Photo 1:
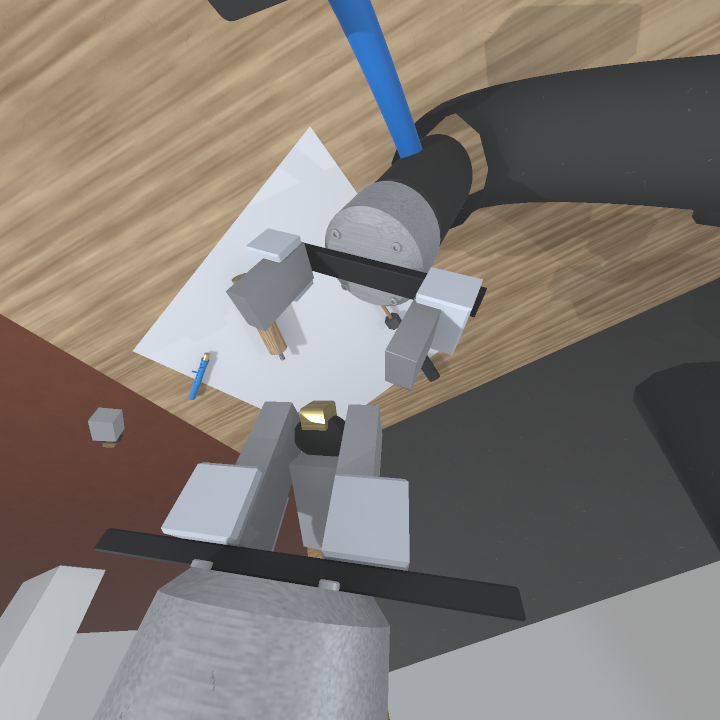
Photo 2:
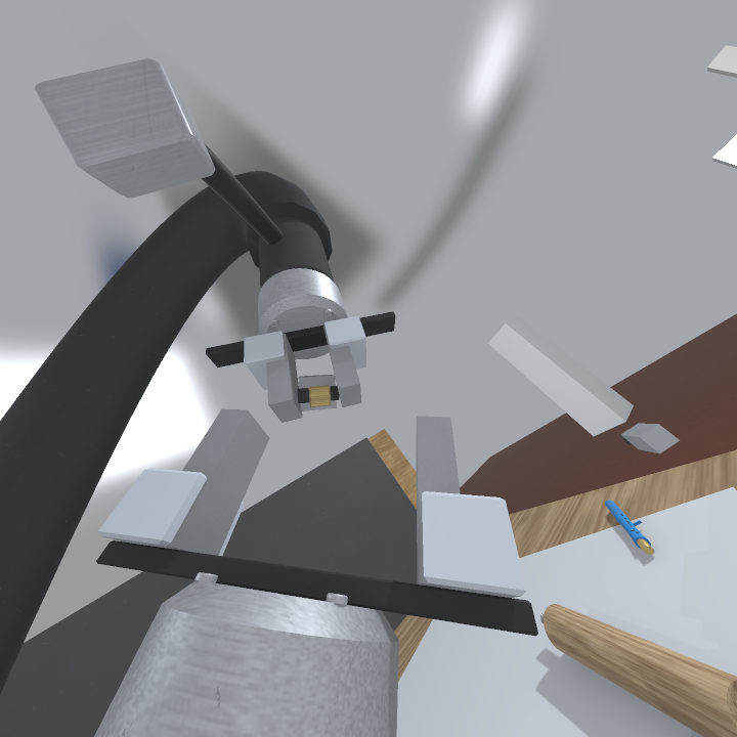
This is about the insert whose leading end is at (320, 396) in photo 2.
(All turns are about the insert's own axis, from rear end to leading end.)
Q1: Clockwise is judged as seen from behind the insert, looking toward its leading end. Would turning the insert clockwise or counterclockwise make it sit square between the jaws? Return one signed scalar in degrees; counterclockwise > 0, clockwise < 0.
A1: -10
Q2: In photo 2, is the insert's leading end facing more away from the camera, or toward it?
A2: toward
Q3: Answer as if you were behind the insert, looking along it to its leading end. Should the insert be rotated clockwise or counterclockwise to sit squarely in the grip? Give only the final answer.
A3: clockwise
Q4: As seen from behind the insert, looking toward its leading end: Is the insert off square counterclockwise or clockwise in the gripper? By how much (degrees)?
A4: counterclockwise, 10°
